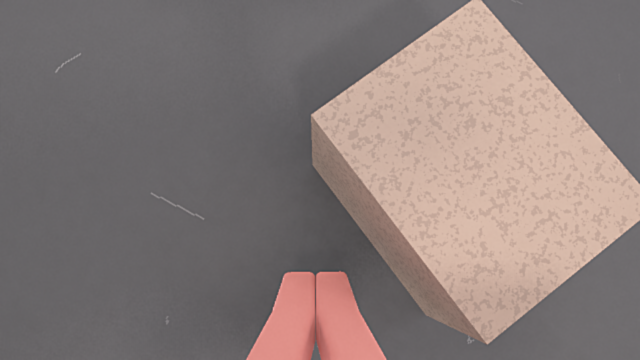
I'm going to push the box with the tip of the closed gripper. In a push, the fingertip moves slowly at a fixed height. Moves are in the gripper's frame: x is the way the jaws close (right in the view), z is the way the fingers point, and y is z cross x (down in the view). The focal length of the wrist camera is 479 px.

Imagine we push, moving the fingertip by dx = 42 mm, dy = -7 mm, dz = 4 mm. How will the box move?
It slides, and turns counterclockwise by about 25° (seen from above).

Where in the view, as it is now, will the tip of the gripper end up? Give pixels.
(447, 262)

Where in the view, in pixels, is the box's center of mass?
(447, 180)

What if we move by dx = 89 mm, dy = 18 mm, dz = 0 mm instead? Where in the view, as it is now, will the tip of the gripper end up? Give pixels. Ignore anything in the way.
(589, 336)

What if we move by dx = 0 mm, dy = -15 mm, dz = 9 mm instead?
(315, 234)

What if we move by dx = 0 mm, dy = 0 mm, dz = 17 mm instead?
(316, 266)
